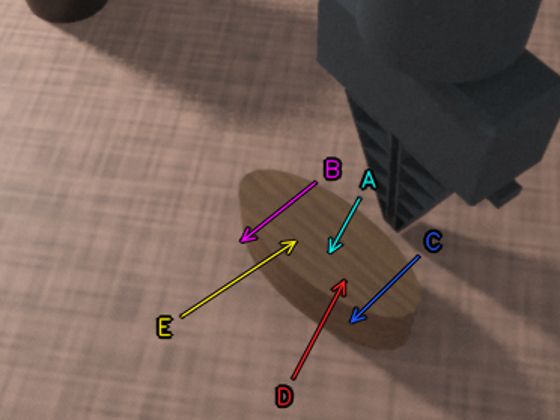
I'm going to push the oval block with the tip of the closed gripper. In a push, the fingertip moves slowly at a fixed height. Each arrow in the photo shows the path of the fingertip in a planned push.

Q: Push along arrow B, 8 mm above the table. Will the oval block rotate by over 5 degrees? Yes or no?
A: Yes
